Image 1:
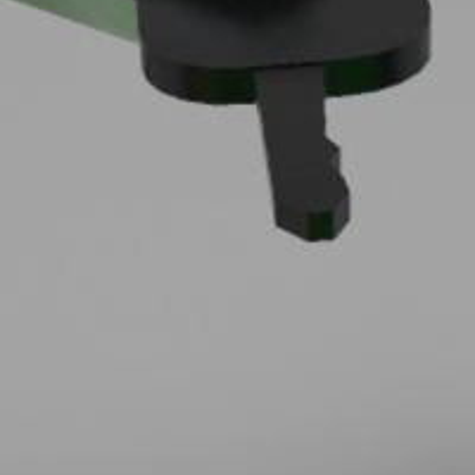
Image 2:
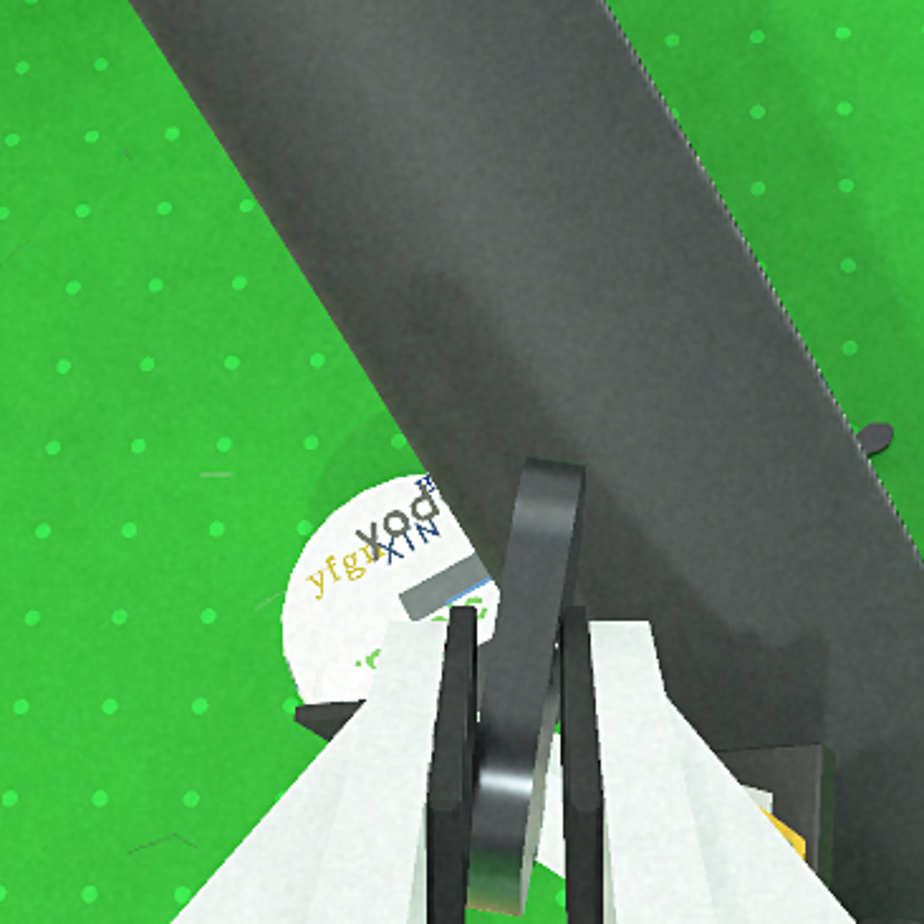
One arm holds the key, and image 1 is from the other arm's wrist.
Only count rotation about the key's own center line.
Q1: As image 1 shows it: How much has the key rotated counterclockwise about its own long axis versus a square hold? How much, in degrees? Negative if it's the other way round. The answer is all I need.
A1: 9
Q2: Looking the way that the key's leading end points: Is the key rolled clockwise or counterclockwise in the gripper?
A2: clockwise
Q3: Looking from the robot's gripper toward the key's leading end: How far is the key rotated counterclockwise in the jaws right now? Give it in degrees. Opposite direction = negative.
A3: -9
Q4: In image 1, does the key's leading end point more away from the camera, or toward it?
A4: toward
